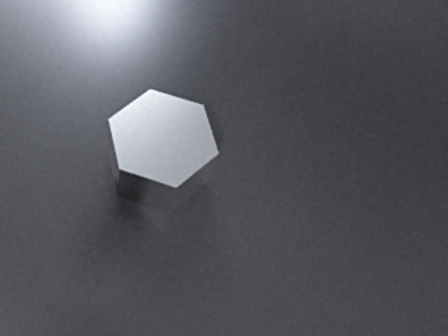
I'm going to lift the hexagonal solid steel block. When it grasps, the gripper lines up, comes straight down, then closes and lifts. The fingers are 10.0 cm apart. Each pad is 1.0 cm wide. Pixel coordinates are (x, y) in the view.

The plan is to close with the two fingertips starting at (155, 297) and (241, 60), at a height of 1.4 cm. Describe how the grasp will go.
It slips out as the fingers close.
